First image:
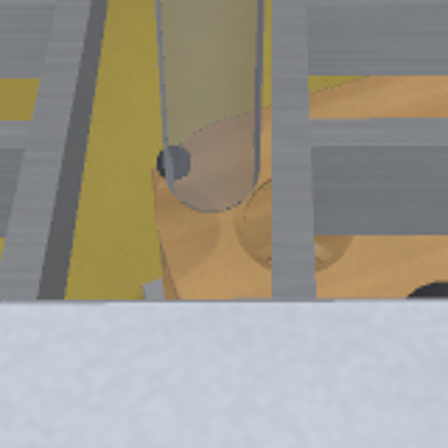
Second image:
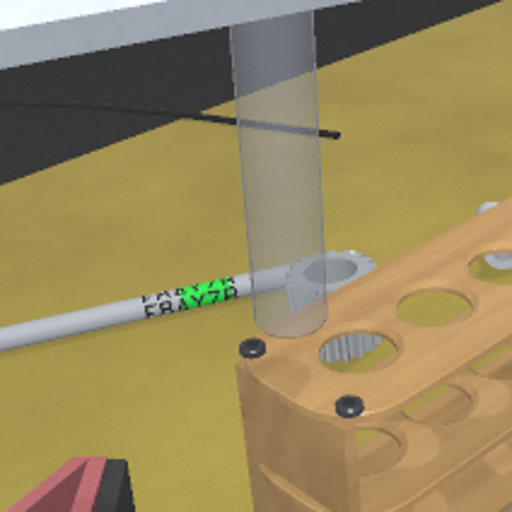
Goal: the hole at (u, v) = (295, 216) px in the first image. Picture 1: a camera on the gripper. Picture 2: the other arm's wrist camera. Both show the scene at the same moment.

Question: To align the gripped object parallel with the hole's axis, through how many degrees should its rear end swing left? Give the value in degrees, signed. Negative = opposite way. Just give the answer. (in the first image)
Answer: 1
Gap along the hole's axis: 9 mm
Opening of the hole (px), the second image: (357, 346)
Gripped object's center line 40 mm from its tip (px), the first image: (210, 20)
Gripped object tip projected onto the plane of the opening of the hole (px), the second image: (294, 357)
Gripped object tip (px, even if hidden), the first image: (212, 171)
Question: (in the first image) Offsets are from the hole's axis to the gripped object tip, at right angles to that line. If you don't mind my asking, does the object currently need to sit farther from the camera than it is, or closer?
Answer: closer
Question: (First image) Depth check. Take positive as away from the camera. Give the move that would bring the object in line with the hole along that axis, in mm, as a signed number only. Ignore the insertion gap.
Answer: -3
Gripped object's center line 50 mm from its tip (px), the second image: (275, 88)
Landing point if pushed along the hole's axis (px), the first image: (214, 201)
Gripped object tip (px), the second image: (291, 320)
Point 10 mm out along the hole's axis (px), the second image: (354, 306)
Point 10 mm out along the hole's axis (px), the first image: (295, 183)
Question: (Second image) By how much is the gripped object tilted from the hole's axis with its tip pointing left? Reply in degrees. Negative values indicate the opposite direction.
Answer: 1
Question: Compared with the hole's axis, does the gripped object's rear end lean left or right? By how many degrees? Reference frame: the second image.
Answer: Right, 1°
